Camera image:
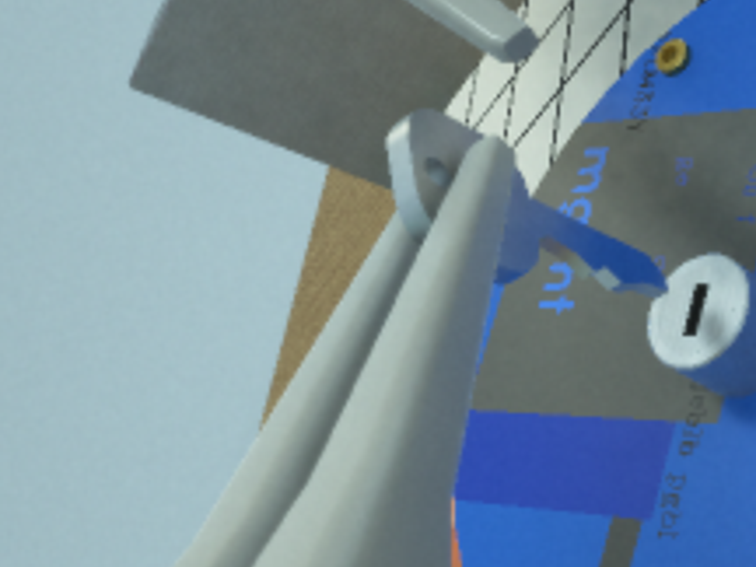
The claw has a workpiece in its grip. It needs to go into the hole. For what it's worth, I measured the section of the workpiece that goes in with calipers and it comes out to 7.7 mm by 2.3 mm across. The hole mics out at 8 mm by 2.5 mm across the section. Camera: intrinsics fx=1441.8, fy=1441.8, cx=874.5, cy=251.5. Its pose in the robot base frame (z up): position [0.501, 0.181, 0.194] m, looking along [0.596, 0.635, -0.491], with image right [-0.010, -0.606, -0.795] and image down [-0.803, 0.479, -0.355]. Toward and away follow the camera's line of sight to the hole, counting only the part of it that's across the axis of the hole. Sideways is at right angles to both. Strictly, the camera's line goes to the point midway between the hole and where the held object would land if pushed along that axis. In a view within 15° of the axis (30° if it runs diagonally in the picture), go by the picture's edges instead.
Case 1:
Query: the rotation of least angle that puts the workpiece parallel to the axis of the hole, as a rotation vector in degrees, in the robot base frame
[1, 5, 2]
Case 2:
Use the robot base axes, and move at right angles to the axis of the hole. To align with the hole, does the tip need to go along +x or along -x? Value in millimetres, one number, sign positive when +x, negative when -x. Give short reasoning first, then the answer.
Move down in the image ≈ -0.1 mm, along [-0.73, 0.66, 0.17]
Move farther from the camera ≈ 0.0 mm, along [0.67, 0.64, 0.37]
x: -0.1 × -0.73 + 0.0 × 0.67 = 0.1 mm
Answer: +0.1
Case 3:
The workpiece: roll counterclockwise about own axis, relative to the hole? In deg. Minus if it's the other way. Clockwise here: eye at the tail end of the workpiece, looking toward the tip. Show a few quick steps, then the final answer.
Across its tip, its midline runs from [654, 292] to [667, 284]
Matched to the hole, that would run from [654, 288] to [667, 288]
So it's rolled about 29° counterclockwise
Answer: +29
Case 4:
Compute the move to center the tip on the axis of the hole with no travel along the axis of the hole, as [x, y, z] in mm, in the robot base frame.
[0.0, 0.0, 0.0]
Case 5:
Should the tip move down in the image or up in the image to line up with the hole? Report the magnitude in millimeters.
Up, 0.1 mm
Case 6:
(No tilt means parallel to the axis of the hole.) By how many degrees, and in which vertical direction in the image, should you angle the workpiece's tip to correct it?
5° down
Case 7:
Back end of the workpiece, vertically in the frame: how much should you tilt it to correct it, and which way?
5°, up
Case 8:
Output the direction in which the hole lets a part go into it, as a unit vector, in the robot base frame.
[0.14, 0.39, -0.91]
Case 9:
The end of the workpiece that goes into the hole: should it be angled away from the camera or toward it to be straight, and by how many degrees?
Toward the camera, 3°
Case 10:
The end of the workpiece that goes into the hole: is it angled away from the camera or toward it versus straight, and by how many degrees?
Away from the camera, 3°
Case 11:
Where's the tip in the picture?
[661, 288]
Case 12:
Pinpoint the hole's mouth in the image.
[696, 310]
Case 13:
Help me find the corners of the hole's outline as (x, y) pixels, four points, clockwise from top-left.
[695, 284], [709, 284], [696, 336], [682, 335]
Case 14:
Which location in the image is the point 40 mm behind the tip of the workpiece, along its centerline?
[449, 189]
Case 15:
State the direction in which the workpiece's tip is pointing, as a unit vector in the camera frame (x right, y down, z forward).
[0.50, 0.31, 0.81]
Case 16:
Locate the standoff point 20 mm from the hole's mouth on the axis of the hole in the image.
[608, 254]
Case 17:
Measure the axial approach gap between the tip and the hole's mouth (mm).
8.3 mm
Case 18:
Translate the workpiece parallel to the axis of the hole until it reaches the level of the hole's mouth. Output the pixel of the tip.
[695, 310]
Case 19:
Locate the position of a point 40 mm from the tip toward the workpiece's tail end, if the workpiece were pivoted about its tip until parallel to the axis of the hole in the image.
[455, 160]
